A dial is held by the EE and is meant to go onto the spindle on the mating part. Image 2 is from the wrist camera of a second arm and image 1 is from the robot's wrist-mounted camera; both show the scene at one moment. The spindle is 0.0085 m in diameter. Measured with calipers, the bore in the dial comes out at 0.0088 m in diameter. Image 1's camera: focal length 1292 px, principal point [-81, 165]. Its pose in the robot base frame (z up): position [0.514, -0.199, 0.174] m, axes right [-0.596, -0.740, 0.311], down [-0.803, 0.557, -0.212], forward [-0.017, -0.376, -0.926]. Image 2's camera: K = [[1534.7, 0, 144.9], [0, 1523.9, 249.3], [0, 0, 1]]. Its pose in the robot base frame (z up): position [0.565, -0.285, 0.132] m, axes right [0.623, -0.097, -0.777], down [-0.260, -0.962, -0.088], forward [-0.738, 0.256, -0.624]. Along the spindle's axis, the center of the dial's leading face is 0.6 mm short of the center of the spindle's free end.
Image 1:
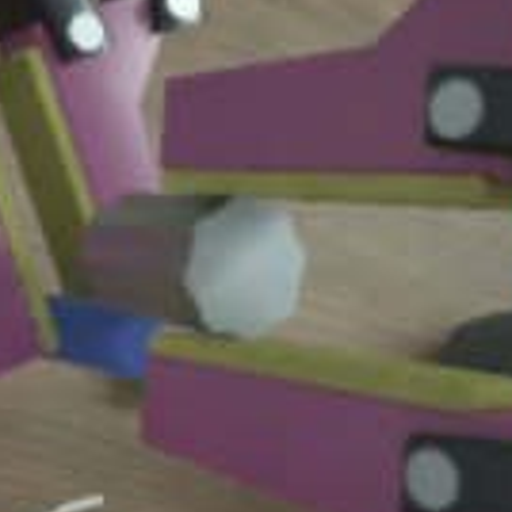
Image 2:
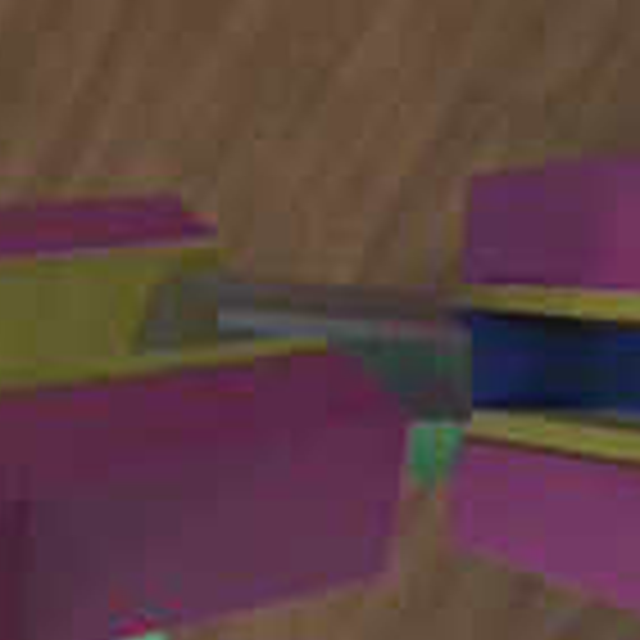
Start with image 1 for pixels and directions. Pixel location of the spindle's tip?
[138, 342]
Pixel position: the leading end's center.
[132, 255]
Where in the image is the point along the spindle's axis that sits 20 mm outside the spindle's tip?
[243, 362]
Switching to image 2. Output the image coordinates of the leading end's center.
[417, 386]
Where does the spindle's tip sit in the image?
[351, 349]
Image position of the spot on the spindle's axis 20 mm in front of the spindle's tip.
[135, 334]
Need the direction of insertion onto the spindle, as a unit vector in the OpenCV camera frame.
[0.89, 0.09, 0.46]
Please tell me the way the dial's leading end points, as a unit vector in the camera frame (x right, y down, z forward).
[0.90, 0.09, 0.43]
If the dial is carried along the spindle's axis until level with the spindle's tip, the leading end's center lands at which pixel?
[424, 386]
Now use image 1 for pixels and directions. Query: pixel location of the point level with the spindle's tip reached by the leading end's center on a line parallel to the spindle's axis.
[129, 255]
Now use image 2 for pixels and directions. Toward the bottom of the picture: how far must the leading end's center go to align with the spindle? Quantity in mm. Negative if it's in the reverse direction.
-2.6
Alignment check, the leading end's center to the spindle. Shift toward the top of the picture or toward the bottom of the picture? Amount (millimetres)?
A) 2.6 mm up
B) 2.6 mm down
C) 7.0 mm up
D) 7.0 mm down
A
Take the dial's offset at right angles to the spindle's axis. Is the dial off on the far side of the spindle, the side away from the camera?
No
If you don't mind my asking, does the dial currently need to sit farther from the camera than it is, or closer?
farther
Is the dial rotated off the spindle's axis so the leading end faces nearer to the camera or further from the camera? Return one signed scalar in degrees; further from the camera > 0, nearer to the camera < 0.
-1
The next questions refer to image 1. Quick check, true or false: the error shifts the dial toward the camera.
True
